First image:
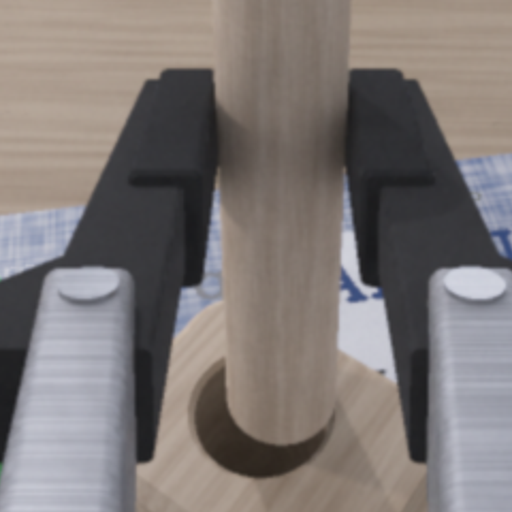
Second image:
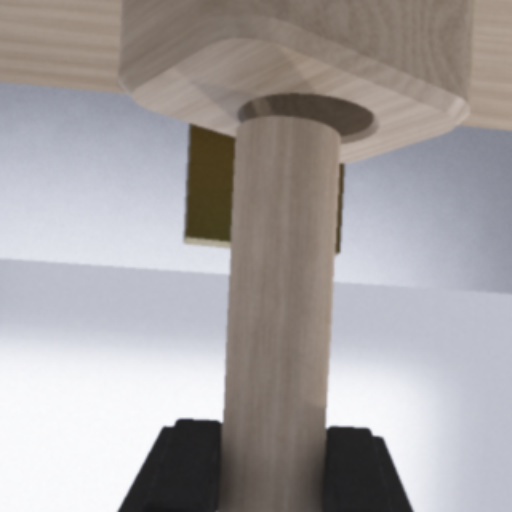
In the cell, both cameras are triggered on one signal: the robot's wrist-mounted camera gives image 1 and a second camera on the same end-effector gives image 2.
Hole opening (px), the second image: (308, 121)
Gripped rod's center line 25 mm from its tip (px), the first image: (281, 270)
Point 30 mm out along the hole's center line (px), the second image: (298, 328)
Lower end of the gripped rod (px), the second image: (288, 135)
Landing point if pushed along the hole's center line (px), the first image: (281, 402)
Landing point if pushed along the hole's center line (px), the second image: (289, 122)
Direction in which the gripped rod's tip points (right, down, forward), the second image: [0.05, -1.00, -0.01]
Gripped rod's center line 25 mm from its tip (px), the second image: (280, 307)
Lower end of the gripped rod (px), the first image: (281, 393)
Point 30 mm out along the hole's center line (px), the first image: (259, 261)

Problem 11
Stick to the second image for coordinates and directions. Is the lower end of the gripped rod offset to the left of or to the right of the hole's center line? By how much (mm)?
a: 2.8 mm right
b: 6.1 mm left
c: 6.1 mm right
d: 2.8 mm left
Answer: d
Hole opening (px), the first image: (261, 410)

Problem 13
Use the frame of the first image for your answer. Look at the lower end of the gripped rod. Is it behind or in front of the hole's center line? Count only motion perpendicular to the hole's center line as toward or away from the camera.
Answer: Behind
